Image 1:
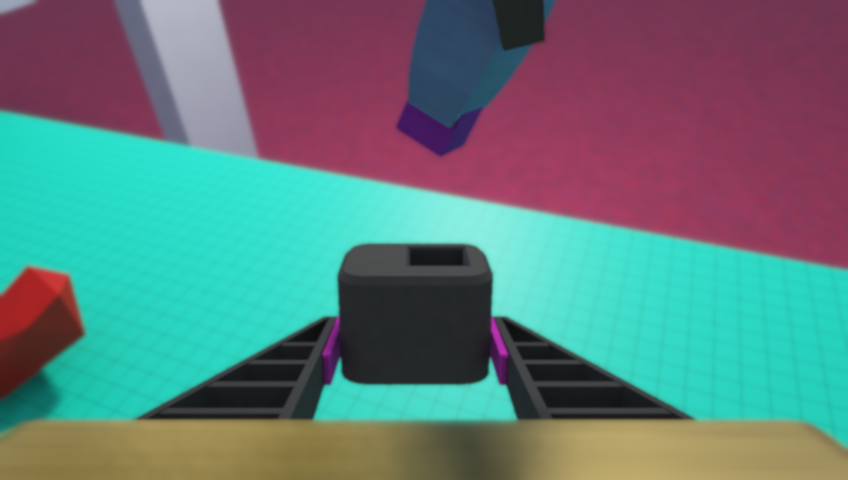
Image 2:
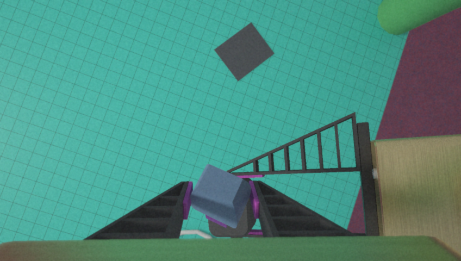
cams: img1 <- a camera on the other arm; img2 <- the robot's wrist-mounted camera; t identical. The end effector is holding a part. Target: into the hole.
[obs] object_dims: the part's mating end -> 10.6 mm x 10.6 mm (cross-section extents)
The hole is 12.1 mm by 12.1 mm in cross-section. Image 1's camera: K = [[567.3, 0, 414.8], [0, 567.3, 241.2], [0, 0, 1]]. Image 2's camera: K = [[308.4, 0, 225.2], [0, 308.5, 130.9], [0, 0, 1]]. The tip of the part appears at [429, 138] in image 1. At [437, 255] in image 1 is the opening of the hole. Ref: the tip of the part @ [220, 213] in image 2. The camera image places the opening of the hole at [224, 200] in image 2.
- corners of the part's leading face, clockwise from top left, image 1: [396, 129], [420, 121], [461, 146], [440, 157]
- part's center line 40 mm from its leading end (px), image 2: [220, 188]
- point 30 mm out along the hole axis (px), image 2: [208, 211]
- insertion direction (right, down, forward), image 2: [0.25, 0.06, 0.97]
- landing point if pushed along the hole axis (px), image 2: [232, 204]
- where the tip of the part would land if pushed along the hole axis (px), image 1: [429, 263]

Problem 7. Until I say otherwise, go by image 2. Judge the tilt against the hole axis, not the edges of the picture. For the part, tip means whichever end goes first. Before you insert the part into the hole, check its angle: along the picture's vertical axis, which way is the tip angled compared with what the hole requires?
Down

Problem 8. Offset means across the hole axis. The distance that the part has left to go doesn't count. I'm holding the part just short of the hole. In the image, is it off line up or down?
down

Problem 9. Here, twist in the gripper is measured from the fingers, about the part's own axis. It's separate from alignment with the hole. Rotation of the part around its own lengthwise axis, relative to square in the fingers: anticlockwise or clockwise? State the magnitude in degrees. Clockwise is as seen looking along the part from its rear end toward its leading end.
clockwise, 26 degrees

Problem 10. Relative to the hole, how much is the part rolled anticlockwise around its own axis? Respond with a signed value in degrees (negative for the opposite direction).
-26

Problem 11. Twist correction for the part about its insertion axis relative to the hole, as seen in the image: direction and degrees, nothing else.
counterclockwise 26°

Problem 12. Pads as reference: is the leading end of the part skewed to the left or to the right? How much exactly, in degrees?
0 degrees

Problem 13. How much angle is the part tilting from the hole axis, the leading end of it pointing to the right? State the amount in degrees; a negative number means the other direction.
-14

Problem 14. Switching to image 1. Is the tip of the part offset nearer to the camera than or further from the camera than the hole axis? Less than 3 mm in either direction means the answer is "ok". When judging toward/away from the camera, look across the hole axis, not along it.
nearer
